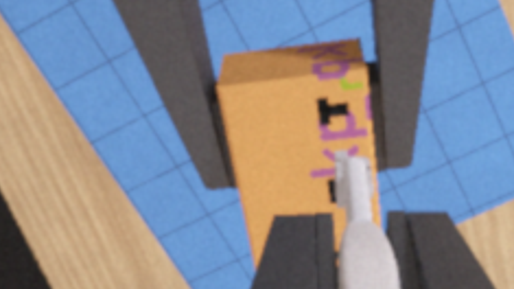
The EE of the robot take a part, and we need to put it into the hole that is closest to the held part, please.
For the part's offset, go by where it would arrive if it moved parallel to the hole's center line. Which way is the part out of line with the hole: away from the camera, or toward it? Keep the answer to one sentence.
It is out of line toward the camera.
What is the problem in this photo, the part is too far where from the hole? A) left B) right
B
